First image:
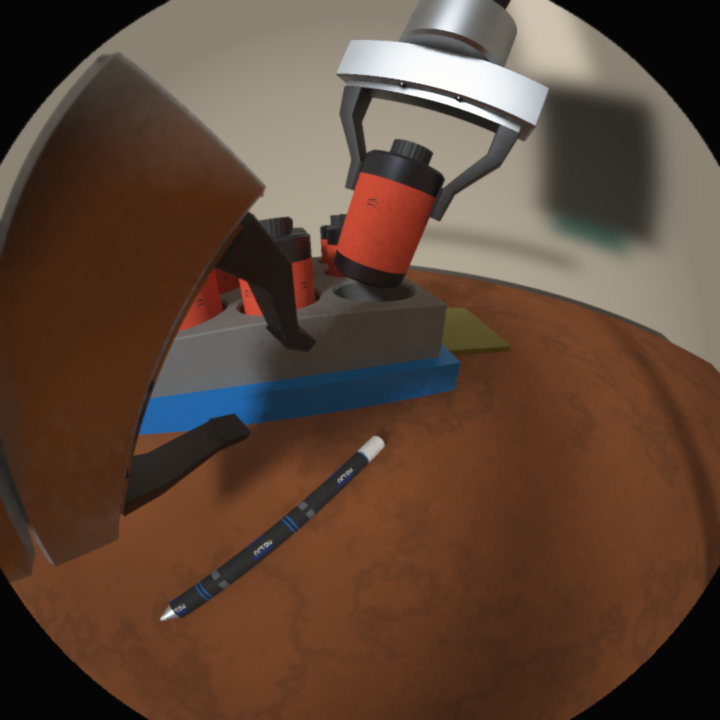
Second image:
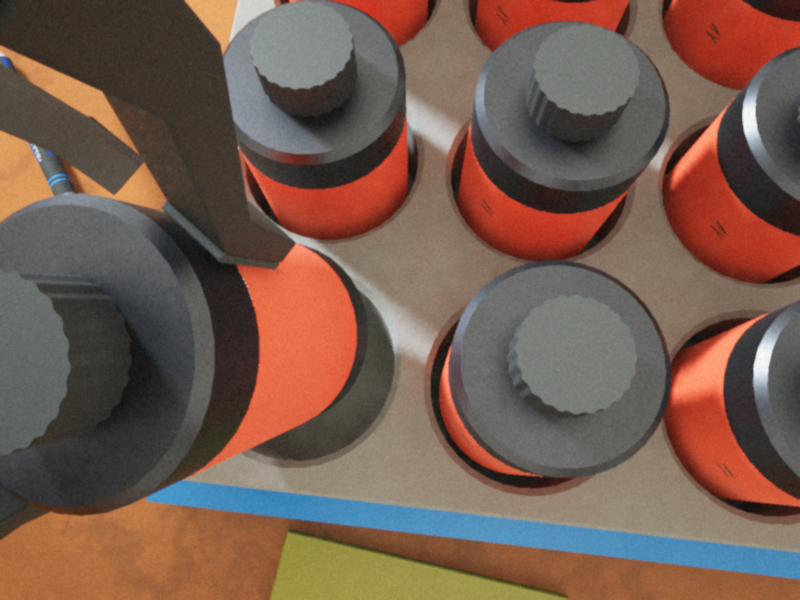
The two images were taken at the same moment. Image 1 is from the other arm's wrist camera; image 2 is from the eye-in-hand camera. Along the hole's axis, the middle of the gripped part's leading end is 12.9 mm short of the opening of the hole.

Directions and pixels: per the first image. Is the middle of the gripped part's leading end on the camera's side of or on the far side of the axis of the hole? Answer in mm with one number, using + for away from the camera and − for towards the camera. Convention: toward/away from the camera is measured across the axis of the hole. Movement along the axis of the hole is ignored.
-4.0

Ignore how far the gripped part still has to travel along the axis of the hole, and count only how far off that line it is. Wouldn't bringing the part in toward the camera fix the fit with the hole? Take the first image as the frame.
No

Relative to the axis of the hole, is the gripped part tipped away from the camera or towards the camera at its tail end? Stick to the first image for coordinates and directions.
Towards
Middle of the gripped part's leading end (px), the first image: (367, 272)
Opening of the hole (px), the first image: (374, 288)
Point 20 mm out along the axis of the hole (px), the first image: (374, 262)
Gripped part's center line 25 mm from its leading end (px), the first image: (378, 240)
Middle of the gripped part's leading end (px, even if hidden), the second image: (285, 332)
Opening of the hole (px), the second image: (298, 361)
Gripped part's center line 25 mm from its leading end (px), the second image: (241, 336)
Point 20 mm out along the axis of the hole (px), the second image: (285, 349)
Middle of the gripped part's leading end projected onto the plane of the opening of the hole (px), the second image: (293, 341)
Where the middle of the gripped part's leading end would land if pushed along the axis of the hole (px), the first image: (367, 289)

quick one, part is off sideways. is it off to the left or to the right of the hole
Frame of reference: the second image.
to the left

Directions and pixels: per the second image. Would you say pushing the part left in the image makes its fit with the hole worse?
Yes

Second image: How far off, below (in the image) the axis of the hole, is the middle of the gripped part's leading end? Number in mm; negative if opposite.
-6.3

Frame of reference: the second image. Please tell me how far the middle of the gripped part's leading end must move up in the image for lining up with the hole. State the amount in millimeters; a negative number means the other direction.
-6.3
